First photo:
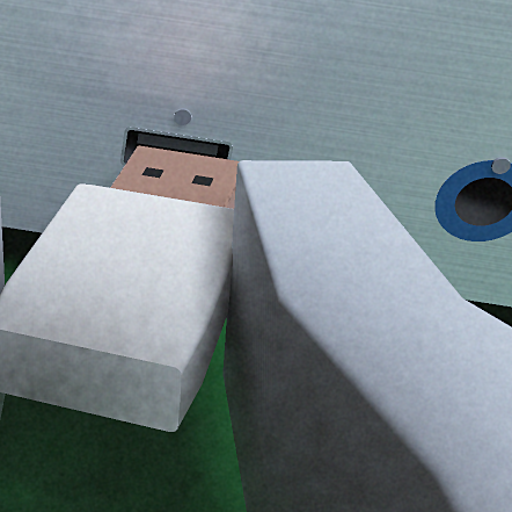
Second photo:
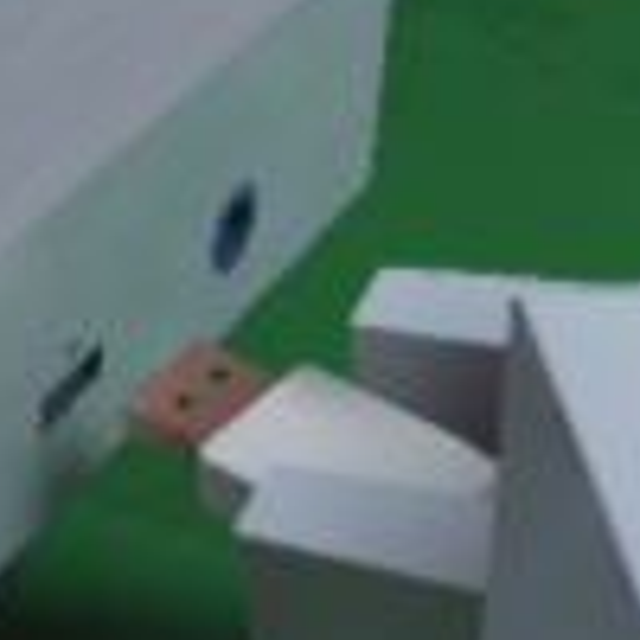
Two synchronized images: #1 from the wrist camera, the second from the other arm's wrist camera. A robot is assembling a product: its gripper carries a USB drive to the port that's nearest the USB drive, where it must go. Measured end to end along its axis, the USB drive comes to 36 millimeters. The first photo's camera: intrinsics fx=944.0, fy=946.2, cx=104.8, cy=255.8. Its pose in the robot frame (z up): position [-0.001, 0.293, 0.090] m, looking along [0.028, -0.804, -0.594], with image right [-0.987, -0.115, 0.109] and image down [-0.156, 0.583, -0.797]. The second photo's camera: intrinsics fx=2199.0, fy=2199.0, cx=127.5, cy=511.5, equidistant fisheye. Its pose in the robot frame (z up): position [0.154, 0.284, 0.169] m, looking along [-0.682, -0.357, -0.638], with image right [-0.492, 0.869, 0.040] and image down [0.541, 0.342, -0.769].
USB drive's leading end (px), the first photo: (189, 171)
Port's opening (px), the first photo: (176, 154)
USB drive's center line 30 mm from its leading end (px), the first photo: (104, 332)
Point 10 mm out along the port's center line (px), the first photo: (171, 199)
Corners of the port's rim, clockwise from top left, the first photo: (127, 129), (230, 144), (223, 178), (123, 163)
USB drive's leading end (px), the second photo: (158, 383)
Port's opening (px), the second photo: (70, 388)
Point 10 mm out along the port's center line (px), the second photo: (155, 420)
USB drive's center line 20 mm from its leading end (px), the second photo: (316, 465)
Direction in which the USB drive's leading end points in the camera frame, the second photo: [-0.75, -0.43, 0.50]
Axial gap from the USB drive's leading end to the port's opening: 9.3 mm
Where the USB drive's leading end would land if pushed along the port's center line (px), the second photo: (79, 354)
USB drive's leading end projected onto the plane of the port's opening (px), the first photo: (193, 130)
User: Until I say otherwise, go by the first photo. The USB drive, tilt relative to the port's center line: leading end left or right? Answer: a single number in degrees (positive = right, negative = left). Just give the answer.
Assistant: 12
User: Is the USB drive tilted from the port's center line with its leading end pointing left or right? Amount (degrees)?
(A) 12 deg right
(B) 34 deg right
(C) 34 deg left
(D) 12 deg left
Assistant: A
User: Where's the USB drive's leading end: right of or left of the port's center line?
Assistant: Right
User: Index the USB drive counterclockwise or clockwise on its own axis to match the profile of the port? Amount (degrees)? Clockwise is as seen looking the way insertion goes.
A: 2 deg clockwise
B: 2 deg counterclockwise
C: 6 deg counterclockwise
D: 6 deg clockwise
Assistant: D
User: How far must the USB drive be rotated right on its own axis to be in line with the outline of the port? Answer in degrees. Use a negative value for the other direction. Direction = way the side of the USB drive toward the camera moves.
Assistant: 6
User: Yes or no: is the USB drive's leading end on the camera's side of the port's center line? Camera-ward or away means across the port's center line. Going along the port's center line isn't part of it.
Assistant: Yes
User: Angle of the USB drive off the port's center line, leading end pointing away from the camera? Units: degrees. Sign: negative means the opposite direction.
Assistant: 2
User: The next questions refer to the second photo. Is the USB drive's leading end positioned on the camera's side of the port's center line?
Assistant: Yes
